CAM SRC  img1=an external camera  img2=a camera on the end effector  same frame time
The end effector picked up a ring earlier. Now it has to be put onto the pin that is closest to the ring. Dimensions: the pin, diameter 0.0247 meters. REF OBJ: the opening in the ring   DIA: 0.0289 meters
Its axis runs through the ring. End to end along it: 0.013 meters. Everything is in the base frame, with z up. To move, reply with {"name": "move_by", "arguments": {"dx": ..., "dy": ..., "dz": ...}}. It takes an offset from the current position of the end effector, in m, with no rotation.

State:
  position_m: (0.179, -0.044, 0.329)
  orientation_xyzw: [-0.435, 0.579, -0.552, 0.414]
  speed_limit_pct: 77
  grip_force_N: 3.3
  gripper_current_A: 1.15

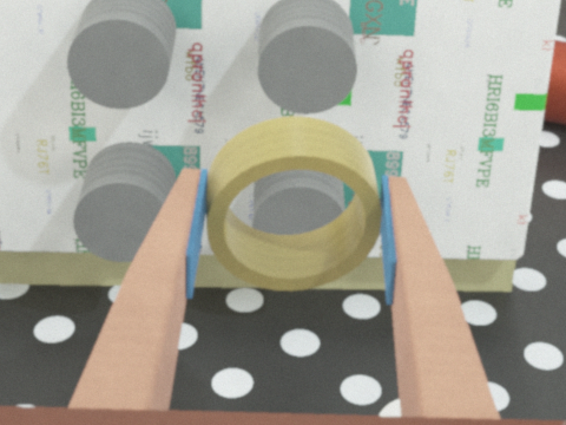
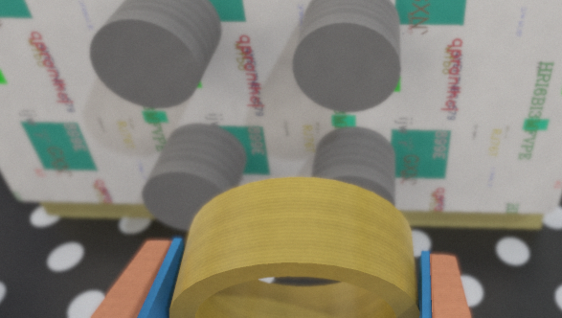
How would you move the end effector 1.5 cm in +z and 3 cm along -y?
{"name": "move_by", "arguments": {"dx": 0.000, "dy": -0.030, "dz": 0.015}}

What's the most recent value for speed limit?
77%
